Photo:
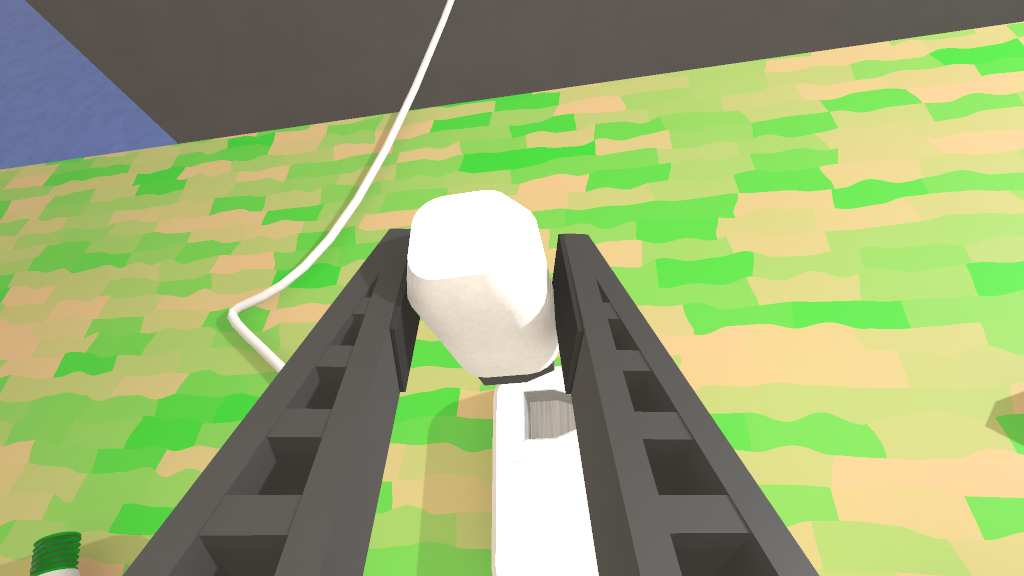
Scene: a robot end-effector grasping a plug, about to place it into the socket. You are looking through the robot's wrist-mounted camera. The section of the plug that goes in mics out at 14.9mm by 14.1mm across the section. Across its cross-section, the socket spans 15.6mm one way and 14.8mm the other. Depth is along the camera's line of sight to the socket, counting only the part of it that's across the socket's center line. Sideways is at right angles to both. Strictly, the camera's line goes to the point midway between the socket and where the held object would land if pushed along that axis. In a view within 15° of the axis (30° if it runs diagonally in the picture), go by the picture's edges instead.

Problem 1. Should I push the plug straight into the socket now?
Yes. It's lined up and straight, so guide it straight in.
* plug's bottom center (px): (519, 351)
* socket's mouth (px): (549, 413)
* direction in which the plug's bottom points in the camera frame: [0.20, 0.50, 0.85]
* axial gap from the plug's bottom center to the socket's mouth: 50.7 mm
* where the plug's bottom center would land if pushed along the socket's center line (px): (549, 413)
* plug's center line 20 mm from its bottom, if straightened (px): (498, 309)
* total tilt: 0 degrees
